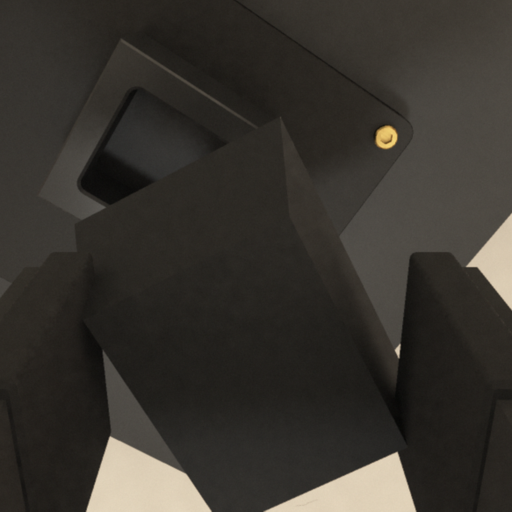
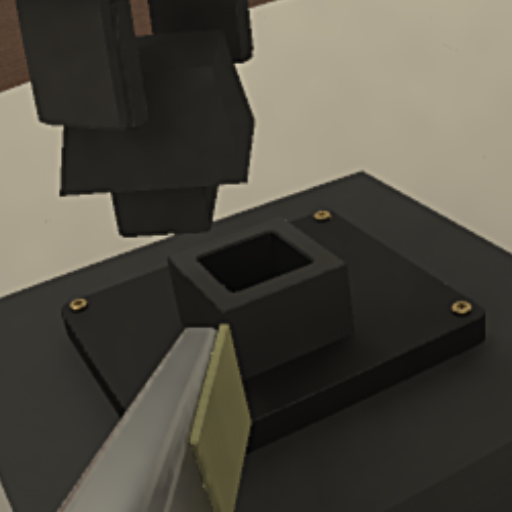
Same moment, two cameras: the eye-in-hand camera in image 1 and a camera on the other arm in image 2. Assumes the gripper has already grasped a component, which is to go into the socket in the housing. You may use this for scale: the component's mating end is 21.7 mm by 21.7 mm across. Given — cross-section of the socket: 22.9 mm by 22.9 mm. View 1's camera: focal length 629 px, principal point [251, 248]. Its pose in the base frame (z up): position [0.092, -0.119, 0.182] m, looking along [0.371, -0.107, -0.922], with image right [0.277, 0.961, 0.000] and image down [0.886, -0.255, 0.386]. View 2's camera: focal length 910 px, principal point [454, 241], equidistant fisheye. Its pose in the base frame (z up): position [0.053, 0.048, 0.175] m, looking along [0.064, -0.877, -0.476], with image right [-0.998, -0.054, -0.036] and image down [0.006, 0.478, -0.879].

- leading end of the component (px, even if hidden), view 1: [242, 261]
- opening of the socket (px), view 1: [157, 170]
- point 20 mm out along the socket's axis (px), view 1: [140, 203]
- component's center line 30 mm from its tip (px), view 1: [249, 344]
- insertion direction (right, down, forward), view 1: [0.00, -0.39, 0.92]
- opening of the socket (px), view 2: [253, 259]
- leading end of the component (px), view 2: [170, 212]
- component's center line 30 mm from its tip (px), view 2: [152, 94]
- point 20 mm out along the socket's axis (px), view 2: [242, 187]
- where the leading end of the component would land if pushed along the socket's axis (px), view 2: [185, 285]
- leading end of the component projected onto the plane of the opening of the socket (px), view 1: [243, 219]
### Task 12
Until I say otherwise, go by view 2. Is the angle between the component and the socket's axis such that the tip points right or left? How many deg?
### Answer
left, 2°
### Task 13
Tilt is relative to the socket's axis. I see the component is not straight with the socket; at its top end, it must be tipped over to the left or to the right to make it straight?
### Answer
It must be tipped to the left.
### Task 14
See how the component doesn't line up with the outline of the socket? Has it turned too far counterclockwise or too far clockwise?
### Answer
clockwise
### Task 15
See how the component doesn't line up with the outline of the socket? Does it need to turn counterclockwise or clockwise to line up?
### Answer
counterclockwise
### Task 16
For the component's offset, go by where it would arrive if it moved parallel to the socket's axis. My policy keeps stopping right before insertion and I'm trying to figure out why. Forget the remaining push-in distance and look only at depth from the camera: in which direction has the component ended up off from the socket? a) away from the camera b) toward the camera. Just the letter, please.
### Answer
b
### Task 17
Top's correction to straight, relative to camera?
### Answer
4° away from the camera.
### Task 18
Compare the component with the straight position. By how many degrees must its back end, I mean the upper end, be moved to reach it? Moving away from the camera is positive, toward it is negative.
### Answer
+4°
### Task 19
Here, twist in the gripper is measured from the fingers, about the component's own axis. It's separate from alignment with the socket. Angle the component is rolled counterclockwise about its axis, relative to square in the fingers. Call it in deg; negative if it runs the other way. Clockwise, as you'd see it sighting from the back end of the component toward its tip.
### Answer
27
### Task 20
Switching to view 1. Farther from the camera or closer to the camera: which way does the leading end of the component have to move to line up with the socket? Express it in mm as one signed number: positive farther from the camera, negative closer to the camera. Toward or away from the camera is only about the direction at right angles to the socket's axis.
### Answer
-5.7
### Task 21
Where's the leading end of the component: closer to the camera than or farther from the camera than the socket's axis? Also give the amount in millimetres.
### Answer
farther, 5.7 mm
